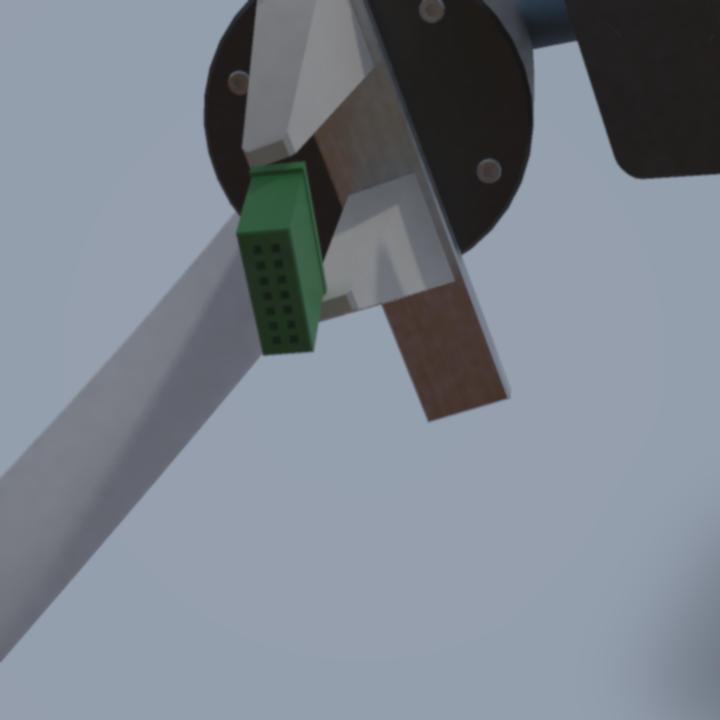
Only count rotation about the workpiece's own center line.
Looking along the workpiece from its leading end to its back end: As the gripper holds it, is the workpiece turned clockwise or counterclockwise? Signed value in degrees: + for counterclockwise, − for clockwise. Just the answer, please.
-15
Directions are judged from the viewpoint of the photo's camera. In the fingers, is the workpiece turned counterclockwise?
no
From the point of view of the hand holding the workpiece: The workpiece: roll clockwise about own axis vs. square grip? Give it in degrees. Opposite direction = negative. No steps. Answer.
-15
